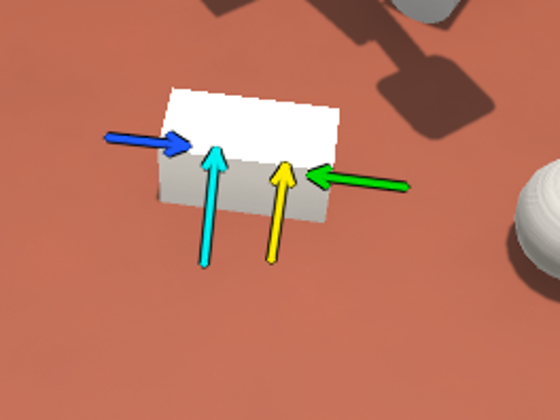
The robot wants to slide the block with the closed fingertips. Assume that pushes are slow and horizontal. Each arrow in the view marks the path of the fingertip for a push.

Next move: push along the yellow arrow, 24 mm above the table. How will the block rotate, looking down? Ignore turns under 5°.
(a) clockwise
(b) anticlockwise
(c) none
b
